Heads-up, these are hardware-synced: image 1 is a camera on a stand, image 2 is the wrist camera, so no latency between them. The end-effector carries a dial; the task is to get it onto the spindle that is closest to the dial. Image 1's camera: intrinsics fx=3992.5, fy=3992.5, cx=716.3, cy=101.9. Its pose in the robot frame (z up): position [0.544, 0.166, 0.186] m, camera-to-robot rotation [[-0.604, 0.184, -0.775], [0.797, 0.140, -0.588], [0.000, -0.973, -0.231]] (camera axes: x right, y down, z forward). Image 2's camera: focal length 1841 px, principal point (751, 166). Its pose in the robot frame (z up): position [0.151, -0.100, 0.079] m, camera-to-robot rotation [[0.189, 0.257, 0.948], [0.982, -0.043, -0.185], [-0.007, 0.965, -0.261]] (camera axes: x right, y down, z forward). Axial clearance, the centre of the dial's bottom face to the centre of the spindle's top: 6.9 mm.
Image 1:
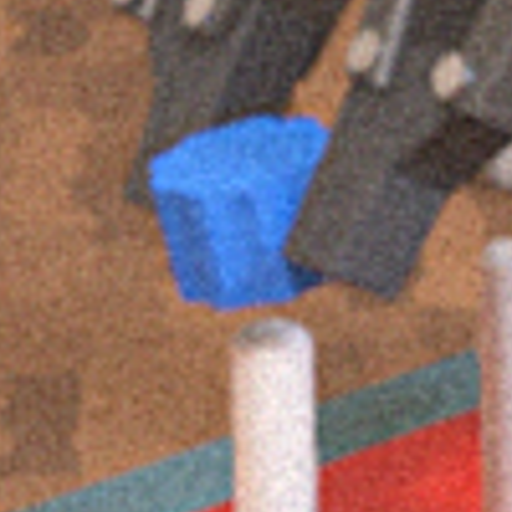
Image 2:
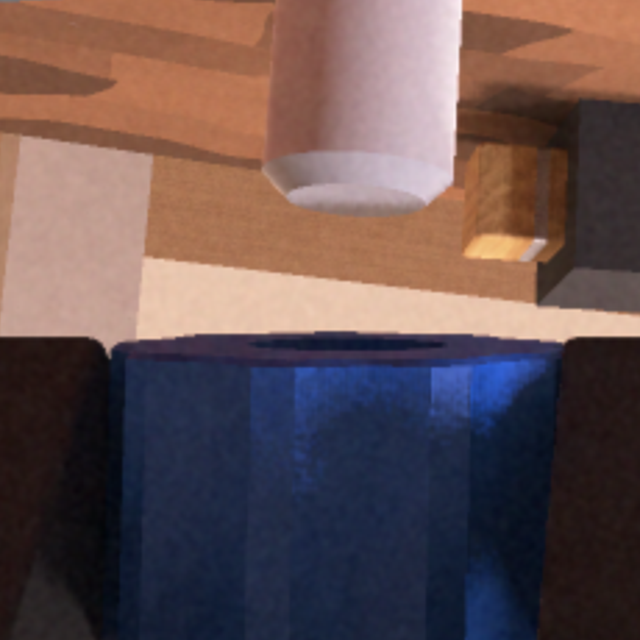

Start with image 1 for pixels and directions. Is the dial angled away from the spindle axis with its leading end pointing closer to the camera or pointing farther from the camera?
farther

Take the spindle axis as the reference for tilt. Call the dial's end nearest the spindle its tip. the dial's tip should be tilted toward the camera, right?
yes

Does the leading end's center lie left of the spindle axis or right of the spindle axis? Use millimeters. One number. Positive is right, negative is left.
0.0

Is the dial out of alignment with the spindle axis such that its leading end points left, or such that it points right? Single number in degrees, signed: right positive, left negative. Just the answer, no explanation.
11.0

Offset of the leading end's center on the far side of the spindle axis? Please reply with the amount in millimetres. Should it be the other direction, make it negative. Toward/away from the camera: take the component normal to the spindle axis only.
-0.1

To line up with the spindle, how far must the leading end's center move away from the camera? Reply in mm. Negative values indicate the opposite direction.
0.1
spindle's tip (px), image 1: (270, 328)
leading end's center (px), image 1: (269, 269)
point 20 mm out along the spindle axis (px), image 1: (266, 156)
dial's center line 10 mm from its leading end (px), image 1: (250, 189)
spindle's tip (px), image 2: (356, 201)
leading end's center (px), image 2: (348, 344)
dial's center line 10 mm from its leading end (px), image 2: (343, 560)
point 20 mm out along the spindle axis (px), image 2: (328, 634)
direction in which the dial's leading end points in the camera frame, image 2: [0.02, -1.00, 0.03]
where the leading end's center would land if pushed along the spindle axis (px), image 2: (358, 201)
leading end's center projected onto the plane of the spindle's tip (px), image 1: (271, 328)

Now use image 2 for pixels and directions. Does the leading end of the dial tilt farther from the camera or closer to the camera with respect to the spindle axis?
closer

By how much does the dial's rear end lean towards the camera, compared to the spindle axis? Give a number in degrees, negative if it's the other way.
-13.0
